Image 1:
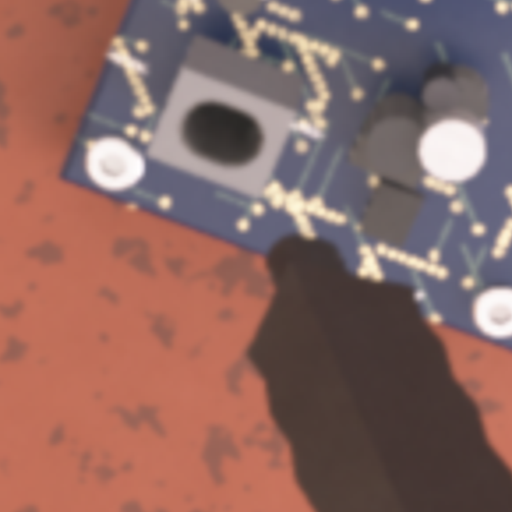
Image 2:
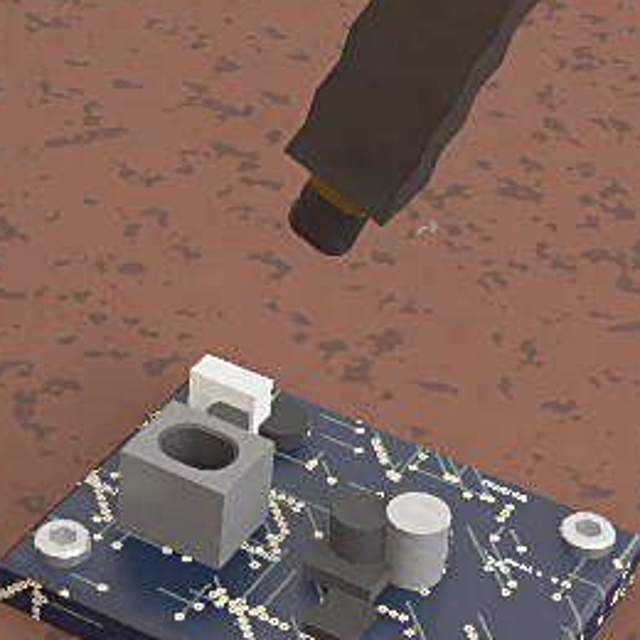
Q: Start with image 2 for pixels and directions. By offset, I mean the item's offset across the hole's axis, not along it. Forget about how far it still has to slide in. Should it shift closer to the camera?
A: No

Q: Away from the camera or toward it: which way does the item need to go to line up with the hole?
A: away

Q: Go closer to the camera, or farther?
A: Farther.

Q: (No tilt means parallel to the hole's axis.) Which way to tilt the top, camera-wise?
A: Away from the camera.

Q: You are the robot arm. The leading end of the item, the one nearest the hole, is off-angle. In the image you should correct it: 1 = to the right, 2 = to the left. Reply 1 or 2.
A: 1

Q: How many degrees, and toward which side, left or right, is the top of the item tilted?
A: 17.9 degrees, right

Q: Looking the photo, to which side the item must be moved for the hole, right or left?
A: Left

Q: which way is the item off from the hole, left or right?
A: right

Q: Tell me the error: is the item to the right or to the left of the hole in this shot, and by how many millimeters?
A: To the right, 11.2 millimeters
